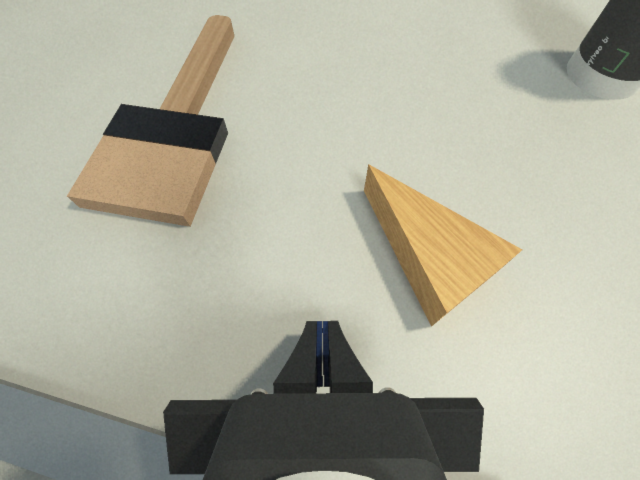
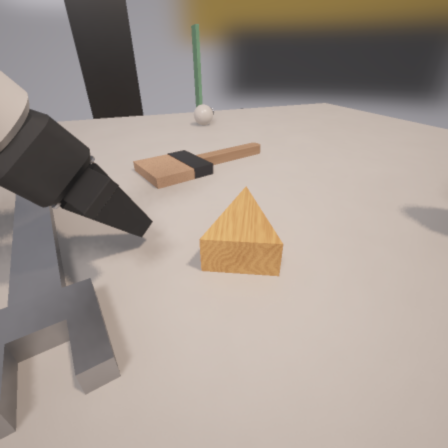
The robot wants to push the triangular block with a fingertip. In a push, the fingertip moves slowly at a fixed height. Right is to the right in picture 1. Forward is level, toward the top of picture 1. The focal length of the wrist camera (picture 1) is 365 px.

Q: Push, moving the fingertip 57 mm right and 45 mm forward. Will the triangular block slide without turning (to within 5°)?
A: Yes

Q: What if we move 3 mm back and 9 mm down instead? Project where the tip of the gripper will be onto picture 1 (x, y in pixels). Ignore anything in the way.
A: (322, 343)

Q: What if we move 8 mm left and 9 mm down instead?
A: (306, 338)
